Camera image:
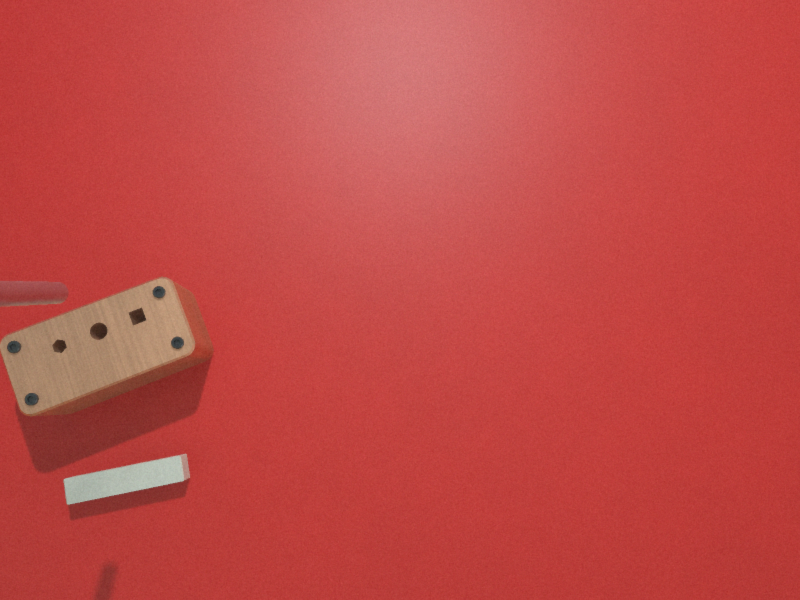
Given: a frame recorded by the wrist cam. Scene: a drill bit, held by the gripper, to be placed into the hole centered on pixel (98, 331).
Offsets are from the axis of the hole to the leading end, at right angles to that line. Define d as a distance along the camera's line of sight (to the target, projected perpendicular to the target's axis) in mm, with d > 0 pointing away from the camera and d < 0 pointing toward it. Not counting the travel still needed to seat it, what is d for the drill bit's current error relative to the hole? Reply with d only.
-20
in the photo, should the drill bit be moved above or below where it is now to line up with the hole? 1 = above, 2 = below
2
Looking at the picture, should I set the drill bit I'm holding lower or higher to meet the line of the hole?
lower
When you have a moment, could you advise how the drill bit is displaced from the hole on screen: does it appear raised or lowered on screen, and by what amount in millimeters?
Raised, 7 mm
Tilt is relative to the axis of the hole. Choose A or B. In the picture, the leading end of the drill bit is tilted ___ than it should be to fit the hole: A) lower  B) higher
B
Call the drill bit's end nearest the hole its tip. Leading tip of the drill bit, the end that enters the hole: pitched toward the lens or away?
Away
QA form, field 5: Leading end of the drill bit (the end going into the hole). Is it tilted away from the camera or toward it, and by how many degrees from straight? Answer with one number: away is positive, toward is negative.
3°
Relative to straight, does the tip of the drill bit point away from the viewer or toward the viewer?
away
